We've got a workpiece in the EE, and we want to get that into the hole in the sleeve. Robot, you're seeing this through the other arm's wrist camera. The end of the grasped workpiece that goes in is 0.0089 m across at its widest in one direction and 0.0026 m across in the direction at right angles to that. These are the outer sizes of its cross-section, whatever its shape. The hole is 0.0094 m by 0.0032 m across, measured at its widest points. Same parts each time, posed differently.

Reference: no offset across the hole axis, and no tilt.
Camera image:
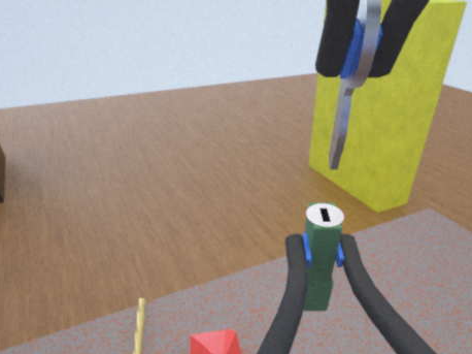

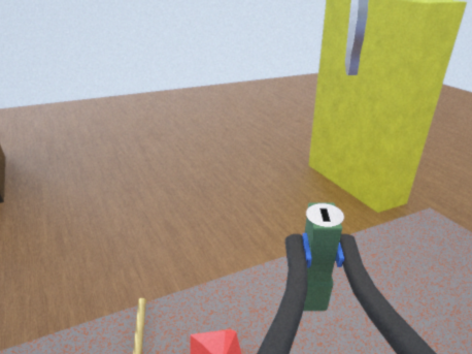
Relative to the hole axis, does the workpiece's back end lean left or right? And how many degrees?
4 degrees left
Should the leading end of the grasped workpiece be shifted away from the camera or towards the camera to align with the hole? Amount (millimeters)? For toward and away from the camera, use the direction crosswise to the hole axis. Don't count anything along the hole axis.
2.4 mm away
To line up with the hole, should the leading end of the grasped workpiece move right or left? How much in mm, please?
0.5 mm left
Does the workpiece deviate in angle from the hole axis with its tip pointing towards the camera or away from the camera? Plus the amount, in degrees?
10 degrees towards
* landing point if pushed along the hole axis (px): (325, 218)
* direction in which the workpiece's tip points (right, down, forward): [0.01, 0.84, 0.54]

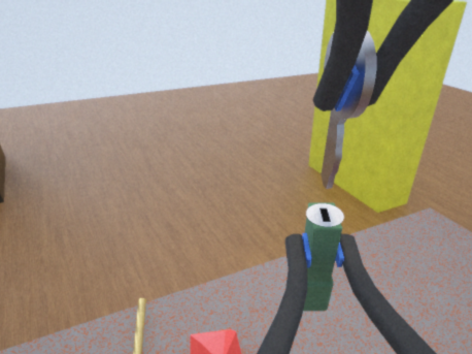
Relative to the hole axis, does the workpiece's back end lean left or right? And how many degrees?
0 degrees
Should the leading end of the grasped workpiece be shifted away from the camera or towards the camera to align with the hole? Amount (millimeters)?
6.4 mm towards
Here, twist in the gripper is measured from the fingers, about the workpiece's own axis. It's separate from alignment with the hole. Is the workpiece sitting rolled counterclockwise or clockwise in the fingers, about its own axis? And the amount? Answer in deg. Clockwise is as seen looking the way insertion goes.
0 degrees
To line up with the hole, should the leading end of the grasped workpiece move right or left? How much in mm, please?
0.9 mm right
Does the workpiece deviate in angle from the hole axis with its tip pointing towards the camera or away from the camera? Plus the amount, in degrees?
0 degrees
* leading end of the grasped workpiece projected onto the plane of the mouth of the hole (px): (324, 205)
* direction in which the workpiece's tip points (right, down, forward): [-0.02, 0.74, 0.68]

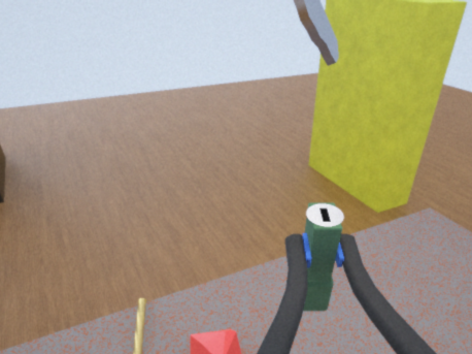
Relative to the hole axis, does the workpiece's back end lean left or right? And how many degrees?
32 degrees left
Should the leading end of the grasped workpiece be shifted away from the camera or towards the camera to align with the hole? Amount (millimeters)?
8.0 mm away
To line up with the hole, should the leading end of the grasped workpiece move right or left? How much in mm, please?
5.4 mm right
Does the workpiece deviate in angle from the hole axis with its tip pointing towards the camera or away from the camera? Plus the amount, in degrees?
11 degrees away
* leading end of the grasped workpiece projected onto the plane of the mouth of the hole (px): (309, 225)
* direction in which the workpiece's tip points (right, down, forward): [0.53, 0.60, 0.60]

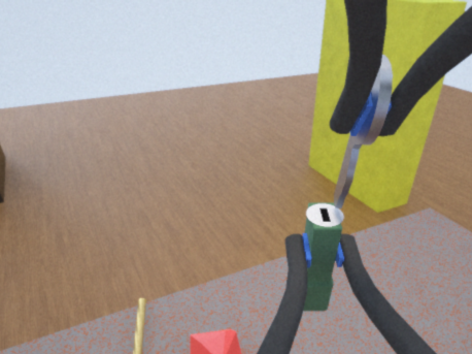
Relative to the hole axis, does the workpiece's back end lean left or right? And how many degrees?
4 degrees right
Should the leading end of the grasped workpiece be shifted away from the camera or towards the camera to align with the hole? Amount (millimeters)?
3.7 mm towards
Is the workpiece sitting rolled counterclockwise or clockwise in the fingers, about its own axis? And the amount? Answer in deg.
0 degrees
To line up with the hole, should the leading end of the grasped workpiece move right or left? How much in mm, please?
4.3 mm left
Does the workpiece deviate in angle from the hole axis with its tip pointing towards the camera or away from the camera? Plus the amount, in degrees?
0 degrees
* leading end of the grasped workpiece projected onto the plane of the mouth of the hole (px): (336, 211)
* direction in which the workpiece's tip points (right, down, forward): [-0.08, 0.72, 0.69]

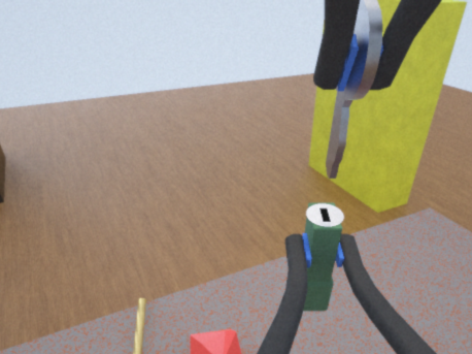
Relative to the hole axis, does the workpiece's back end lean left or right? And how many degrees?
0 degrees
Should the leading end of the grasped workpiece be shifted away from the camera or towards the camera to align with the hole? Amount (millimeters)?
0.1 mm away
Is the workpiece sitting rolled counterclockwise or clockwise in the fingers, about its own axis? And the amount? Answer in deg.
8 degrees counterclockwise
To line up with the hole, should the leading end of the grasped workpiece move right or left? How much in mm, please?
0.2 mm right
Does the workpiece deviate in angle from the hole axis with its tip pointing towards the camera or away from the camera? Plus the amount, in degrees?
0 degrees
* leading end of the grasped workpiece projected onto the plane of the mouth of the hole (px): (324, 214)
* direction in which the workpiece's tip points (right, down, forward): [-0.02, 0.74, 0.68]

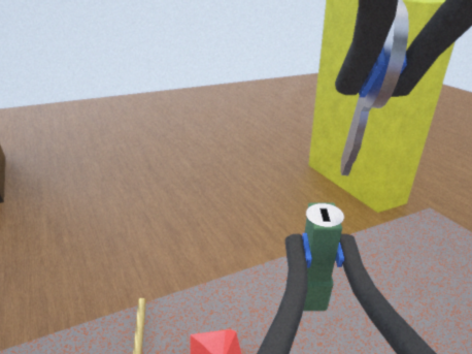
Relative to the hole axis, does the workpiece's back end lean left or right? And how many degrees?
4 degrees right
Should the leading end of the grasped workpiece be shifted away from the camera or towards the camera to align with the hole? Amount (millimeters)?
3.3 mm towards
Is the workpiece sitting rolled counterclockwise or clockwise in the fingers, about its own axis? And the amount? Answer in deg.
1 degree clockwise
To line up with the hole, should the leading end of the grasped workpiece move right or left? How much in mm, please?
4.3 mm left
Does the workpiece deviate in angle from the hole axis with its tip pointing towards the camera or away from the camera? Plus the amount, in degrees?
8 degrees away
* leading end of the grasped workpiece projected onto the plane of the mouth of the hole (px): (336, 211)
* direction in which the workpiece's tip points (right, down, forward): [-0.05, 0.62, 0.79]

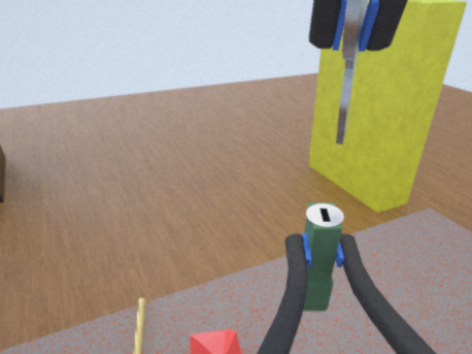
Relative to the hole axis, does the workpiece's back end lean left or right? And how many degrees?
3 degrees left
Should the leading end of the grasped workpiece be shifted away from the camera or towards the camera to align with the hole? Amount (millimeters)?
10.5 mm towards
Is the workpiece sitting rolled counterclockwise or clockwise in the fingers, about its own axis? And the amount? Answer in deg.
14 degrees clockwise
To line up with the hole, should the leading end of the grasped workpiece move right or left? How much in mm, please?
0.7 mm left
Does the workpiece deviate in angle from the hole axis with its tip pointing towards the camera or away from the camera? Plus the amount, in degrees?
1 degree away
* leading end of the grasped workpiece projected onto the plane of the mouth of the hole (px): (329, 200)
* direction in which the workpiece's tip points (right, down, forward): [0.03, 0.74, 0.68]
